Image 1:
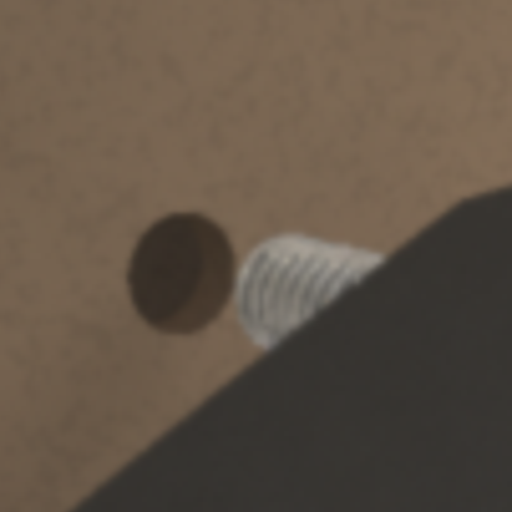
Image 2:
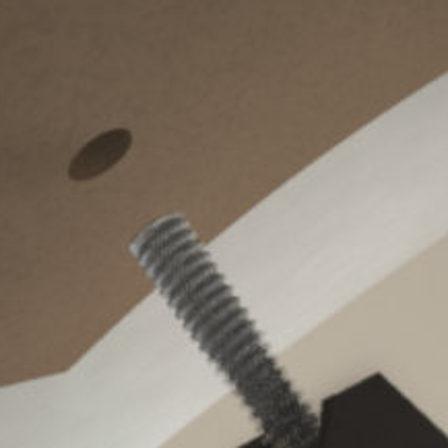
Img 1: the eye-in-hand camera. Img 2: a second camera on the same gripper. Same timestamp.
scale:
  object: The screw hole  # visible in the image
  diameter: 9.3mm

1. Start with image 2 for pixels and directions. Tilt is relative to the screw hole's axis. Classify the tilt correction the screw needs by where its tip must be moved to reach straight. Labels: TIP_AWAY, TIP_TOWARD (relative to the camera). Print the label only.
TIP_AWAY
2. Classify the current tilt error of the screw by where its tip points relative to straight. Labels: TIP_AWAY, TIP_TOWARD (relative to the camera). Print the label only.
TIP_TOWARD
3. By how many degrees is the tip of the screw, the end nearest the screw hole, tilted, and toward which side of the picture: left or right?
2° to the right
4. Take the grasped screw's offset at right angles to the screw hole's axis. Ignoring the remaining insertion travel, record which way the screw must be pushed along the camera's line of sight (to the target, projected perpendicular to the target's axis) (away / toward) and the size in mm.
Toward, 1.2 mm
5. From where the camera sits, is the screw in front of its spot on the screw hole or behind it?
behind
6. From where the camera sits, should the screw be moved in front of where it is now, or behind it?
in front
